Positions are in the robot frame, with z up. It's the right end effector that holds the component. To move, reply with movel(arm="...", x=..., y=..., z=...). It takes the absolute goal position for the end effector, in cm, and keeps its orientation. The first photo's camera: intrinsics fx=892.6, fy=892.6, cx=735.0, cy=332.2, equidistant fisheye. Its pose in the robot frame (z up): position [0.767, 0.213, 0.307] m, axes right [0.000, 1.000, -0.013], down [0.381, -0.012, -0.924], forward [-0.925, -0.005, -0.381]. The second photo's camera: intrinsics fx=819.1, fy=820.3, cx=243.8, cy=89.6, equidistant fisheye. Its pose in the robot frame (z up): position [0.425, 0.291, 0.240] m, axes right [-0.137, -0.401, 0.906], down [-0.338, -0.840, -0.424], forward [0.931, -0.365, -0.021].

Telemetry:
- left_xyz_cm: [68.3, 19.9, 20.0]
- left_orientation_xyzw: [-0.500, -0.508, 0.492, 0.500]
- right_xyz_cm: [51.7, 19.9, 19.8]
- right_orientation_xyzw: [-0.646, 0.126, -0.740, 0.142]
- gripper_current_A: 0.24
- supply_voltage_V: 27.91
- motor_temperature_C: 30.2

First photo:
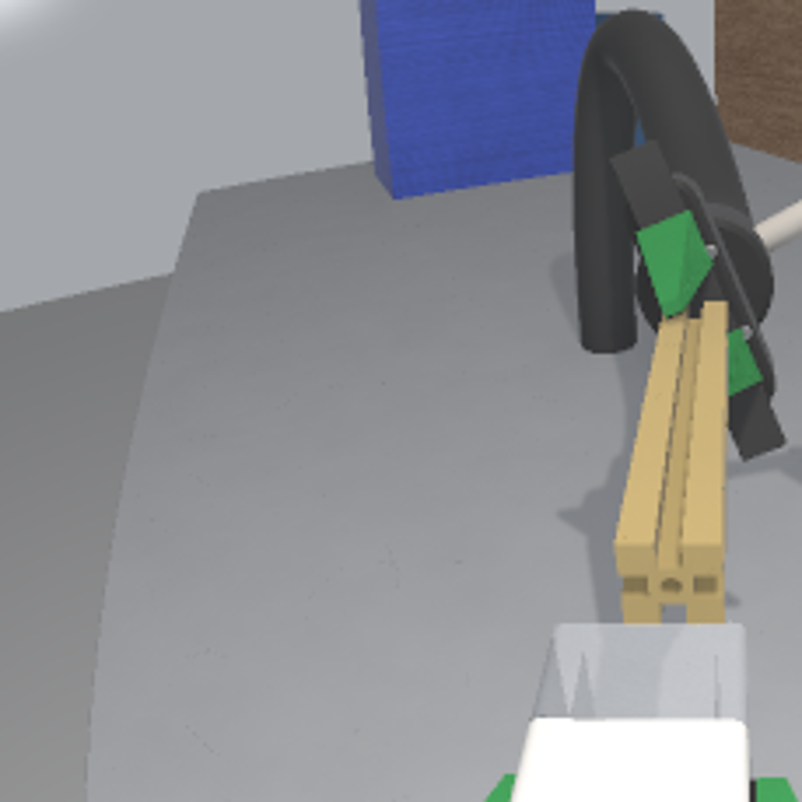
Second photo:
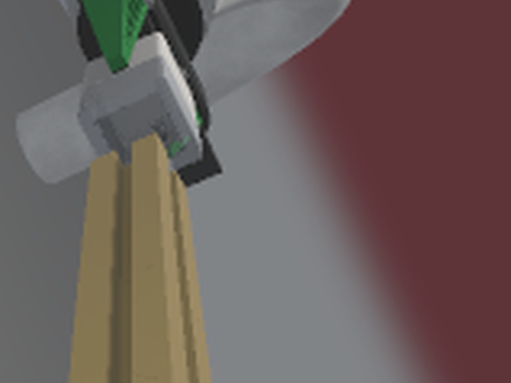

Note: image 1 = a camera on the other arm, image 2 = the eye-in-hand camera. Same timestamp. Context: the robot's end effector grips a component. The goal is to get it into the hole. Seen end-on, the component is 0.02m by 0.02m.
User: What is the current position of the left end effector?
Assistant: [68.3, 19.9, 20.0]
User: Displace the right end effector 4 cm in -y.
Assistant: movel(arm="right", x=51.7, y=15.9, z=19.8)
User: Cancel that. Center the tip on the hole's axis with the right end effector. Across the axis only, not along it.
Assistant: movel(arm="right", x=51.7, y=19.8, z=19.8)
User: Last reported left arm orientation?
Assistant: [-0.500, -0.508, 0.492, 0.500]
